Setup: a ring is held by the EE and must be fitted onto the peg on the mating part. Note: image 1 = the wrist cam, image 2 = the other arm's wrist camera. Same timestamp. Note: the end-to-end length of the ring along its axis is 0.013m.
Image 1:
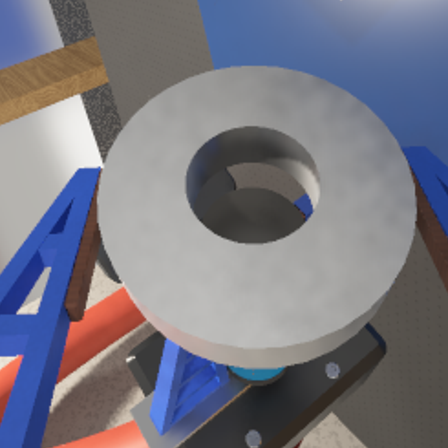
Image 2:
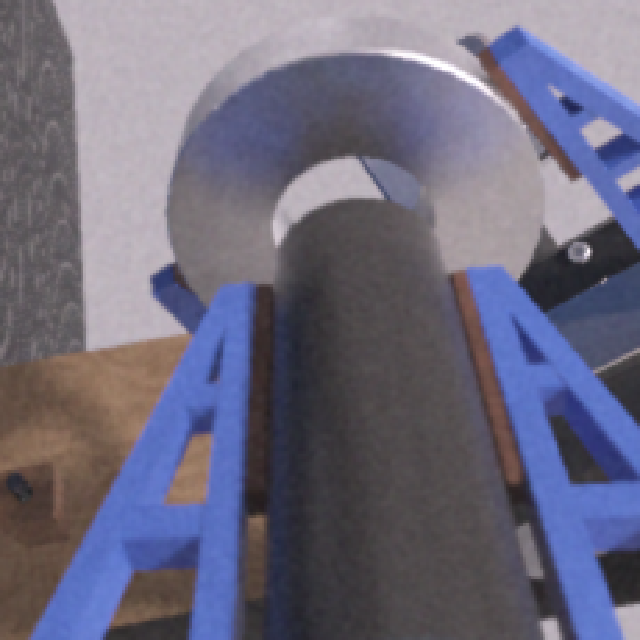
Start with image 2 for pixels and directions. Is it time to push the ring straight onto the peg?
Yes. It's lined up and straight, so push it straight on.
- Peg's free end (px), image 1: [253, 235]
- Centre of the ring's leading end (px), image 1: [252, 214]
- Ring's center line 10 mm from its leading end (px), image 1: [252, 188]
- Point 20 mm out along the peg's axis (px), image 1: [252, 188]
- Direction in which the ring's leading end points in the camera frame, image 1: [0.08, 0.63, 0.77]
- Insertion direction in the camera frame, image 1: [0.08, 0.63, 0.77]
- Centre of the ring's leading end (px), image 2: [353, 227]
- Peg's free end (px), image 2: [358, 267]
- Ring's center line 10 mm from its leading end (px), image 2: [349, 190]
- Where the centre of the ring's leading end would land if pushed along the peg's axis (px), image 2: [358, 267]
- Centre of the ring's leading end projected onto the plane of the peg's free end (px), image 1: [253, 235]
